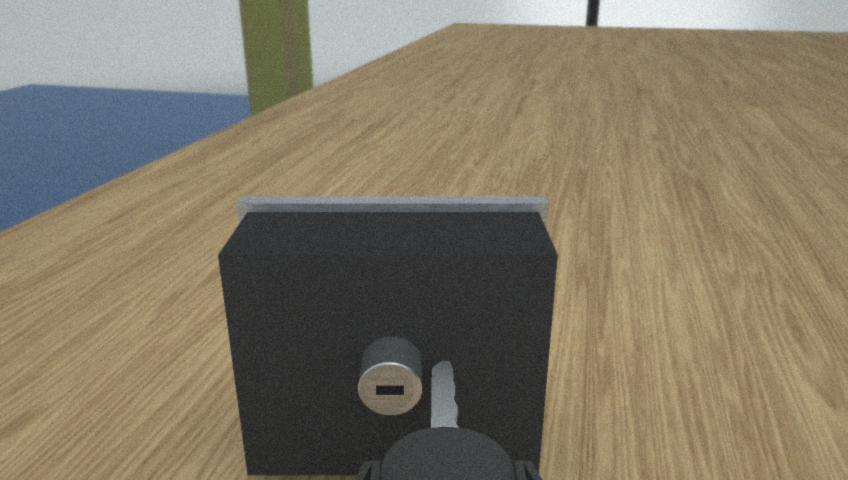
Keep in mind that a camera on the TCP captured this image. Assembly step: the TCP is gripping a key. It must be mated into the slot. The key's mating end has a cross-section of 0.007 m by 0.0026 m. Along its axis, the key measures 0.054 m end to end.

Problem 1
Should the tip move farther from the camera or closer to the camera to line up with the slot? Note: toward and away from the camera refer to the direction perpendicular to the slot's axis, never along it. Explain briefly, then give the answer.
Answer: Tip at [445, 365], slot at [389, 390]
Gap along the axis ≈ 2.2 mm
Pushed straight in, it lands at [445, 360]
Its miss has a component of 30.6 px closer to the camera
Scale that way ≈ 3.11 px/mm
Offset = 30.6 / 3.11 = 9.8 mm
Answer: Farther
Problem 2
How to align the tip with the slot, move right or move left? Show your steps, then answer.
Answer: Tip at [445, 365], slot at [389, 390]
Gap along the axis ≈ 2.2 mm
Pushed straight in, it lands at [445, 360]
Its miss has a component of 54.6 px right
Scale that way ≈ 3.72 px/mm
Offset = 54.6 / 3.72 = 14.7 mm
Answer: Left
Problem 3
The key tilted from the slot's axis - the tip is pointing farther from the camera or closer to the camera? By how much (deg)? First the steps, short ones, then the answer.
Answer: If it were straight, the key would be seen about 34° from end-on
It's seen about 36° from end-on
Its tail end leans 36 - 34 = 2° farther from the camera, so its tip points closer to the camera
Answer: 2° closer
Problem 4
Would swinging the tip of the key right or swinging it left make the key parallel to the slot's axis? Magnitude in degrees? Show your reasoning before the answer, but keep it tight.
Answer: Tip at [445, 365]
30 mm back along its center line: [446, 445]
If it were straight, that would be at [449, 442]
The difference has a component of 2.4 px left
At about 4.5 px/mm, that's 2.4 / 4.5 = 0.5 mm
Its tail end leans asin(0.5 / 30) = 1° that way, so its tip points right
Answer: 1° left
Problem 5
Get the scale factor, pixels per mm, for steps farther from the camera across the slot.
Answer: 3.0
